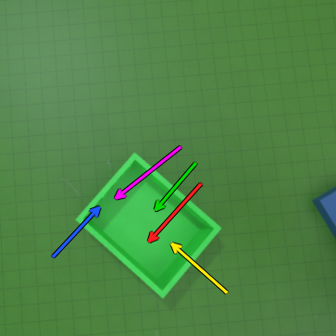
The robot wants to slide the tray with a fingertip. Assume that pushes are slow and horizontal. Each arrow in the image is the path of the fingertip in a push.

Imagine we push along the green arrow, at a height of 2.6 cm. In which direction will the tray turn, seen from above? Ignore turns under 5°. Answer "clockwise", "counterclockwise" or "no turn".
no turn
